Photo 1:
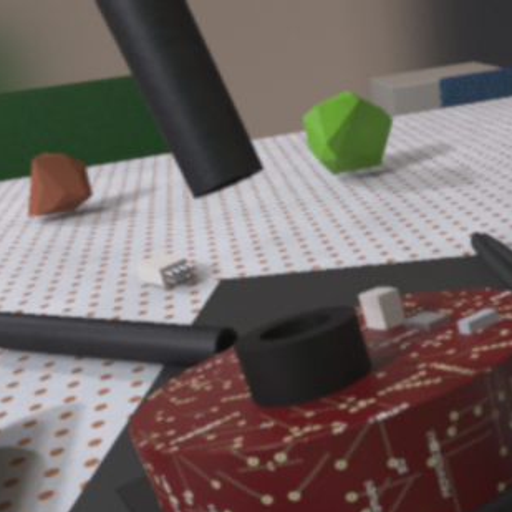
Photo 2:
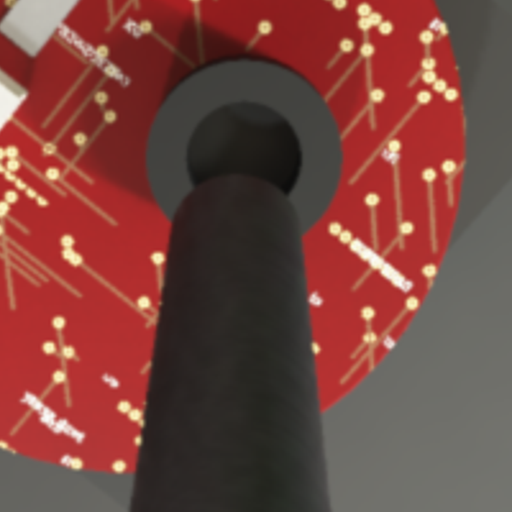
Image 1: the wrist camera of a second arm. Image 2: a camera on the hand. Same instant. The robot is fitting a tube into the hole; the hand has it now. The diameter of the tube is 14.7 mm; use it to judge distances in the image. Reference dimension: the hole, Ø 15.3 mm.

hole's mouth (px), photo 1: [294, 327]
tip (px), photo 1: [229, 183]
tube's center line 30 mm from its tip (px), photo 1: [152, 23]
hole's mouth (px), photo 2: [243, 159]
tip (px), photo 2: [235, 236]
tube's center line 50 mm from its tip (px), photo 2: [231, 458]
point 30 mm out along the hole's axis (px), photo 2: [245, 197]
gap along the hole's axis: 0.030 m
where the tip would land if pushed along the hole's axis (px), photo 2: [235, 192]
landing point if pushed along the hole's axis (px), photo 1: [278, 328]

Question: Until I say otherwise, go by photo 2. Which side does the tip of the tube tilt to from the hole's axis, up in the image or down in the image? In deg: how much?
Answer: up, 9 degrees

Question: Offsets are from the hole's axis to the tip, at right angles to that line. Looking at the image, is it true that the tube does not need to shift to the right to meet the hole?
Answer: No

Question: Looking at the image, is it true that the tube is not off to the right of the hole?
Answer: Yes

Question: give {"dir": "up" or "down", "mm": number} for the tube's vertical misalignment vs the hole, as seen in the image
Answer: {"dir": "down", "mm": 4}
